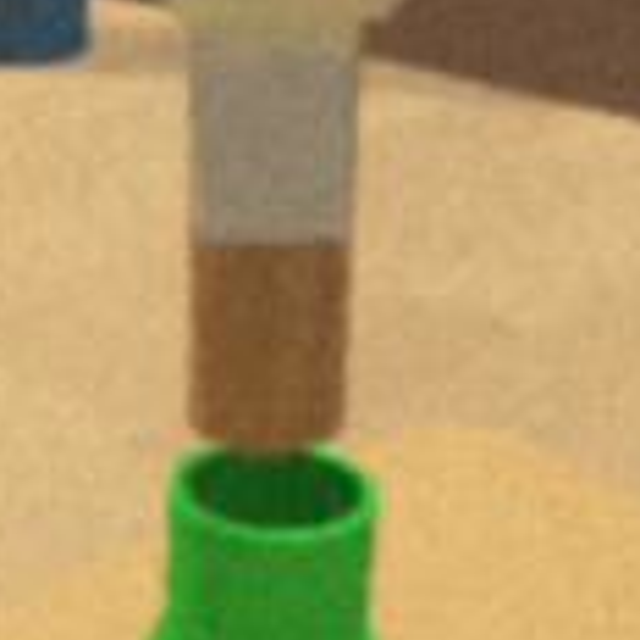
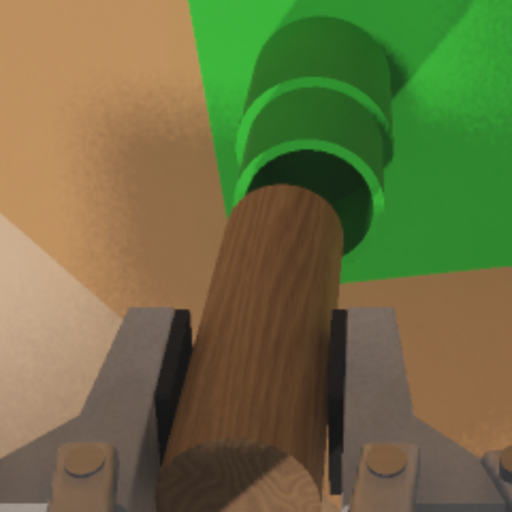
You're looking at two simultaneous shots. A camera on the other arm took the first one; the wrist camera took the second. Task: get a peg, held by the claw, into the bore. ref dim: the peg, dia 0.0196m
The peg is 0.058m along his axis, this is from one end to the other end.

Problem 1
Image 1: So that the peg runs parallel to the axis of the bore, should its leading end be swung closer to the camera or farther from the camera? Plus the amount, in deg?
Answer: farther, 1 degree
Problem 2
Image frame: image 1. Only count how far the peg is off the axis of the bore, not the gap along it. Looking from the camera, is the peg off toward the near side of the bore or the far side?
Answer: Far side
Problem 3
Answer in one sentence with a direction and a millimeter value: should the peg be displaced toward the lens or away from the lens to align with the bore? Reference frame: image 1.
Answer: It should be displaced 4 mm toward the lens.
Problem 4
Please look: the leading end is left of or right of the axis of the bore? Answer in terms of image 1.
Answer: left
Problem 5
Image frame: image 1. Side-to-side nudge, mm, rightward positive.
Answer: 2 mm
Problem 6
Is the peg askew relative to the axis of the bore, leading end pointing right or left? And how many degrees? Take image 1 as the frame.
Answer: right, 2 degrees
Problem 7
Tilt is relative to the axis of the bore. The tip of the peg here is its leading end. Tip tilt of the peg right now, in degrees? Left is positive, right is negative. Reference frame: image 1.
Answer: -2°
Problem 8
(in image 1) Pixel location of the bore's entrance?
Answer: [274, 486]
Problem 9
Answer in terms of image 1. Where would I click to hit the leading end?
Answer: [265, 418]
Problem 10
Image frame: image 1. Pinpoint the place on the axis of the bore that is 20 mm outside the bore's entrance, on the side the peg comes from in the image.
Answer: [284, 334]
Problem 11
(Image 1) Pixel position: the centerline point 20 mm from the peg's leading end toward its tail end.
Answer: [270, 263]
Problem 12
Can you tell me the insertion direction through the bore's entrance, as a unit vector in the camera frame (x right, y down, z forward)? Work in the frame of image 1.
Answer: [-0.05, 0.92, 0.39]
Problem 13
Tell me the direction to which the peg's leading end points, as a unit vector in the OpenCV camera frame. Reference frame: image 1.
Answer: [-0.02, 0.93, 0.37]
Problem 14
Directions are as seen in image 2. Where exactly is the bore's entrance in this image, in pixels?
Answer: [308, 208]
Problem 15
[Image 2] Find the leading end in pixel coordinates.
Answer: [284, 236]
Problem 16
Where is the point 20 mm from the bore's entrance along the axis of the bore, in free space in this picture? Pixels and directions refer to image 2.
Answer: [302, 271]
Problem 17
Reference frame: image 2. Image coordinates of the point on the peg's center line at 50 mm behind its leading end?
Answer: [246, 454]
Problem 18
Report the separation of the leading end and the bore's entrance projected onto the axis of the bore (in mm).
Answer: 7 mm
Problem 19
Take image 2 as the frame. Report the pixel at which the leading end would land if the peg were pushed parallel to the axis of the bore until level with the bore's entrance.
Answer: [287, 214]
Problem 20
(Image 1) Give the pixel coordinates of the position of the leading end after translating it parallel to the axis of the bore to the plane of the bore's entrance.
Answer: [262, 472]
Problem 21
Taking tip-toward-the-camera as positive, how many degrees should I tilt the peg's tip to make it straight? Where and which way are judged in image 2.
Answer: -2 degrees
